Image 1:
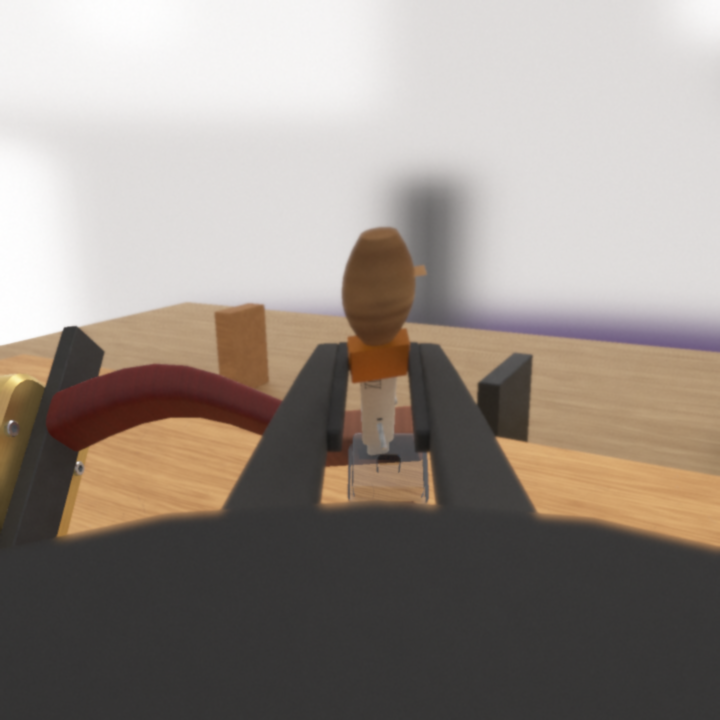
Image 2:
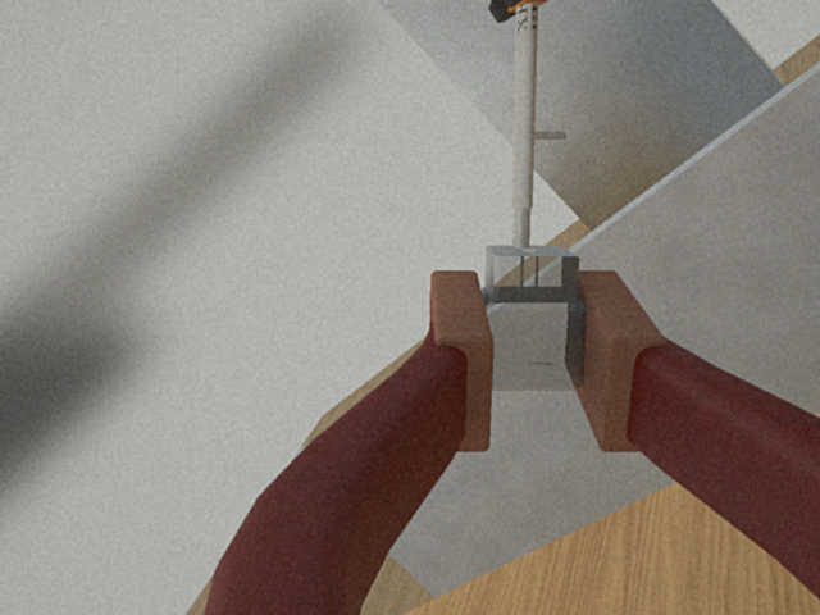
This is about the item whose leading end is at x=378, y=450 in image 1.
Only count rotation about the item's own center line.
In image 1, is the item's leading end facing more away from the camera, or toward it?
away

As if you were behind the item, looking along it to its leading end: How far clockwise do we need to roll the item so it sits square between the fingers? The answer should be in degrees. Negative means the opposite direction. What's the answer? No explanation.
10

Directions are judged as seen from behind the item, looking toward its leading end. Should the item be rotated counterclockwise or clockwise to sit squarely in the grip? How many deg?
10° clockwise
